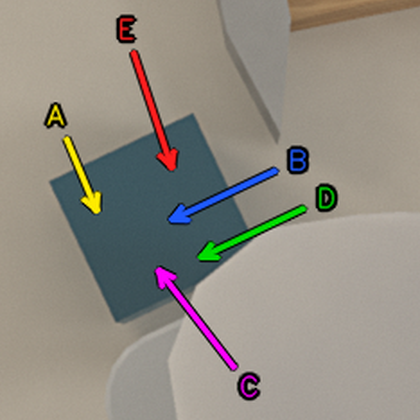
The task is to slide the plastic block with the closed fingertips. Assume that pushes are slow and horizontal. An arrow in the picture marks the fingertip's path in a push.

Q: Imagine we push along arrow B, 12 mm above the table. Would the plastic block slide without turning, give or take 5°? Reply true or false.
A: true
